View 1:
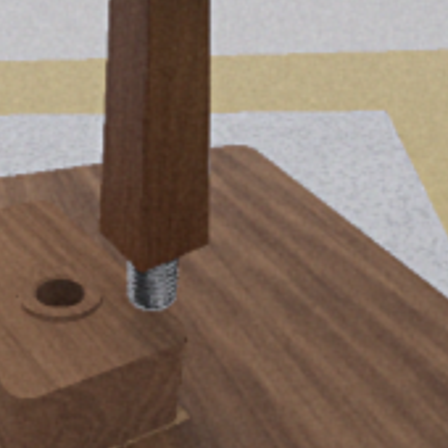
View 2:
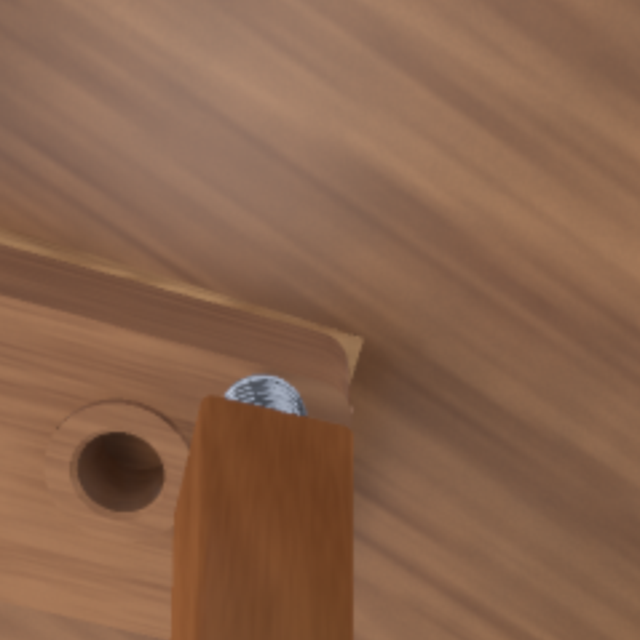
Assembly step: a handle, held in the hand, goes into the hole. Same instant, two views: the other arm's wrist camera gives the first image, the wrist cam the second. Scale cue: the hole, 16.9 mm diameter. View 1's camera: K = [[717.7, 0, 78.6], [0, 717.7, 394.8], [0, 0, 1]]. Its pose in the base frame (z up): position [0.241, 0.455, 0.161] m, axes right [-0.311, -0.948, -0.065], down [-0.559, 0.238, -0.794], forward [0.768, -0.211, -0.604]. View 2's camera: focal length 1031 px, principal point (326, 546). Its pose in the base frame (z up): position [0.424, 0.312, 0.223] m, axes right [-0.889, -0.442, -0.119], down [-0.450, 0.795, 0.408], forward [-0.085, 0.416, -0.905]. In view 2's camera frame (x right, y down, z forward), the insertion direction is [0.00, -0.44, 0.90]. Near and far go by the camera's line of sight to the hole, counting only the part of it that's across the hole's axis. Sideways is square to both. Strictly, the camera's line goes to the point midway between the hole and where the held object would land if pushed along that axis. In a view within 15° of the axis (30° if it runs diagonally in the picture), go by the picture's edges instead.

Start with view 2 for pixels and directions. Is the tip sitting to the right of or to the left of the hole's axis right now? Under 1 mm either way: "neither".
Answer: Right
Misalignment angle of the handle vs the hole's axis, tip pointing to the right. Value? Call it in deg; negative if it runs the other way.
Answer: -5
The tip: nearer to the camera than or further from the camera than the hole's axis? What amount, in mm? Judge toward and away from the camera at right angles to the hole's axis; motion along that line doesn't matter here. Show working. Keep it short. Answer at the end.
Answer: View 2: tip at (262, 412), hole at (119, 475)
View 1: tip at (152, 295), hole at (60, 290)
Let g be the gap along the axis, d the offset away from view 2's camera, and s the offset to the right in view 2
s ≈ 21.2 mm
In view 2 it looks -21.3 mm out along the axis: 0.42 g + 0.9 d - 0.11 s = -21.3
In view 1 it looks -2.4 mm out along the axis: 0.82 g - 0.22 d - 0.53 s = -2.4
Solving: g = 4.6 mm, d = -23.2 mm
Answer: Nearer, 23.2 mm
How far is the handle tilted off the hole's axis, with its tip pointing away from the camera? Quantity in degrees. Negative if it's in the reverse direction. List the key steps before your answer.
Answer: Tip at (262, 412)
50 mm back along its center line: (260, 567)
If it were straight, that would be at (242, 529)
The difference has a component of 31.8 px further from the camera
At about 6.42 px/mm, that's 31.8 / 6.42 = 5.0 mm
Its rear end leans asin(5.0 / 50) = 6° that way, so its tip points nearer to the camera
Answer: -6
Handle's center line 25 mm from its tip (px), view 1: (153, 232)
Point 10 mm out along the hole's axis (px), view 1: (59, 265)
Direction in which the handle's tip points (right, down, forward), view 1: [0.06, 0.64, 0.77]
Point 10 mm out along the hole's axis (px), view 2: (109, 495)
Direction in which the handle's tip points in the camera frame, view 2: [-0.05, -0.55, 0.83]
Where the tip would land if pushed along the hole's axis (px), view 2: (264, 404)
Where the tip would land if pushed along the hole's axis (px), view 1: (151, 307)
